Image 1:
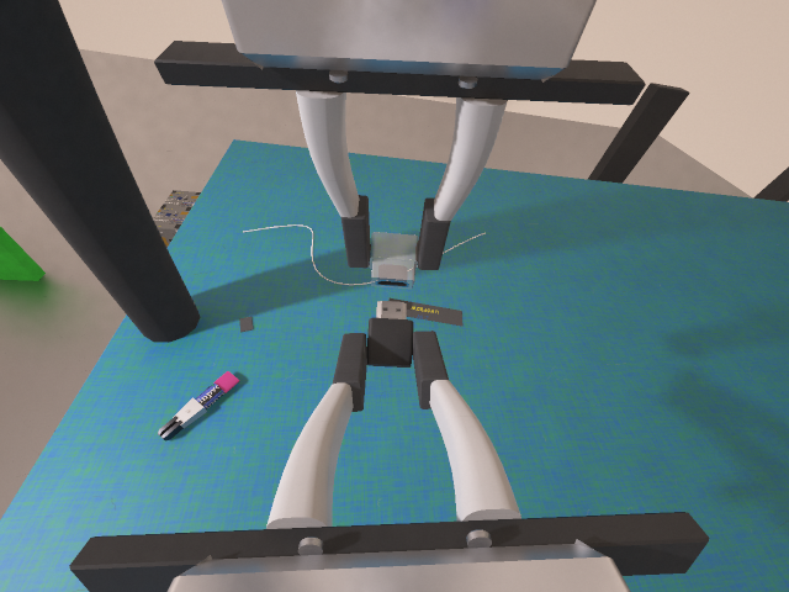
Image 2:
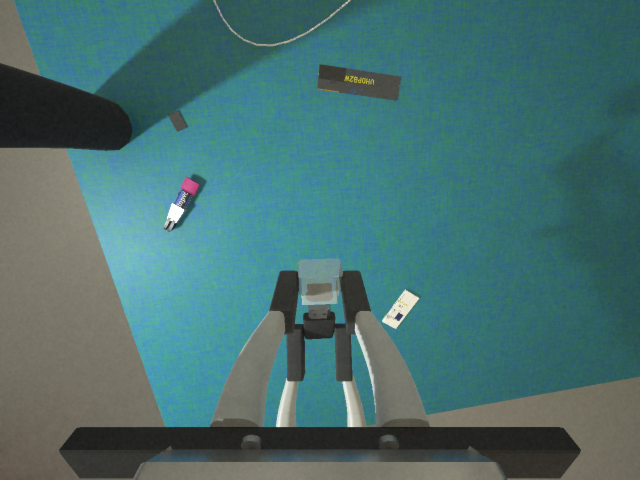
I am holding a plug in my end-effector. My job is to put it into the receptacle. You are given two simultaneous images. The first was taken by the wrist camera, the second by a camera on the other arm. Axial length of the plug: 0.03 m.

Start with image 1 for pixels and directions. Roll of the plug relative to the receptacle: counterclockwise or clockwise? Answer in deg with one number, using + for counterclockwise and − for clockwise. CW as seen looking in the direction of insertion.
0
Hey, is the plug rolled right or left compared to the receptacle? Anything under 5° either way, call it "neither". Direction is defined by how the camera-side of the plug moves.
neither
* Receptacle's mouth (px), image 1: [392, 283]
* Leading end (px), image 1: [391, 302]
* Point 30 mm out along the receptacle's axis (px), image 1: [389, 343]
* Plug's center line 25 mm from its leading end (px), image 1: [389, 354]
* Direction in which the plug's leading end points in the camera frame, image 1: [0.04, -0.94, 0.35]
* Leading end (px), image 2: [319, 307]
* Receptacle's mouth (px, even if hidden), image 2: [319, 296]
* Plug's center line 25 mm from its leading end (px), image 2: [318, 330]
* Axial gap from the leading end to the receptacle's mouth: 10.0 mm
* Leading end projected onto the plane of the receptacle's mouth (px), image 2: [319, 296]
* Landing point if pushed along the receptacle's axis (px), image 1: [392, 283]
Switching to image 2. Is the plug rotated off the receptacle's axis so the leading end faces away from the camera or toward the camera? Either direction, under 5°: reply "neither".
neither
